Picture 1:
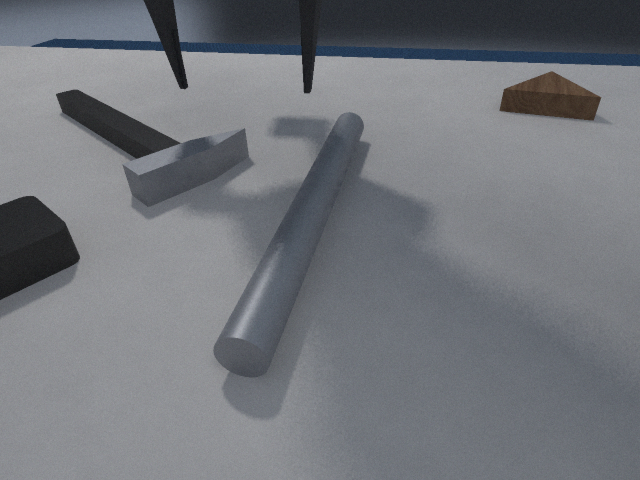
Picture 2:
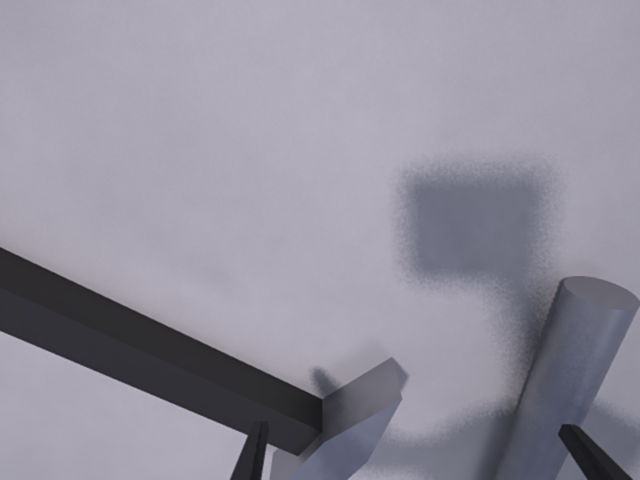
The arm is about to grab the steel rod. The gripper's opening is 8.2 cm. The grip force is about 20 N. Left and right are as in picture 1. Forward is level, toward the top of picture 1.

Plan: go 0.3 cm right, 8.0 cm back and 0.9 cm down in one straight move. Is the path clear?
Yes
